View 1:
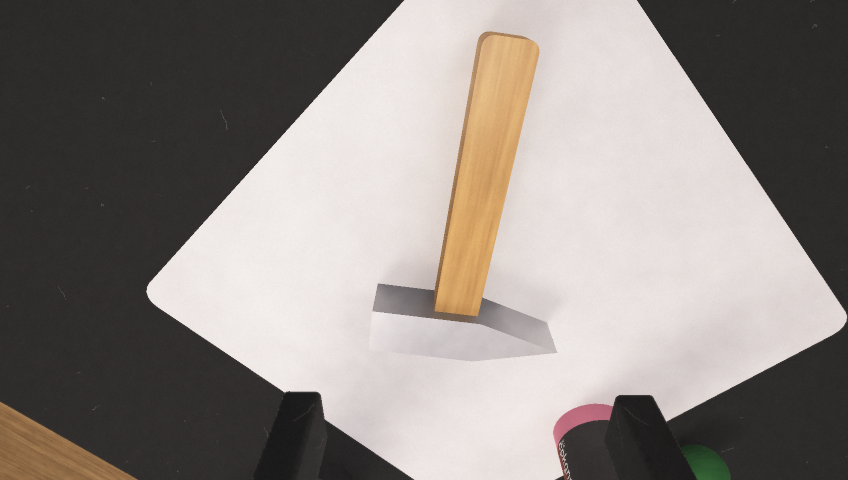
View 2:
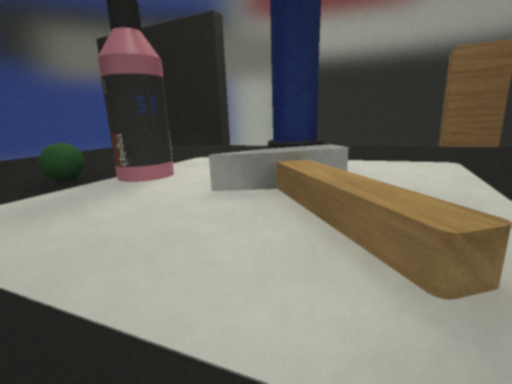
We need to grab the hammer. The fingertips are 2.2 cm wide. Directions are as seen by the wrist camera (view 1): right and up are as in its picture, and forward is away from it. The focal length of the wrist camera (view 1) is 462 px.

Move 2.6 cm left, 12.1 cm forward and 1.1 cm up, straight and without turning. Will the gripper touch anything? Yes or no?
No

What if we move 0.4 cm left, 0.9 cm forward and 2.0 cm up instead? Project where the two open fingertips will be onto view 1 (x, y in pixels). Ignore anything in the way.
[317, 347] and [585, 350]

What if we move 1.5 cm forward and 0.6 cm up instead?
[333, 382] and [592, 385]

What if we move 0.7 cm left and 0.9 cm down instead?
[302, 443] and [586, 447]

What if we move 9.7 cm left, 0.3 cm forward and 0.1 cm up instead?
[28, 411] and [303, 414]
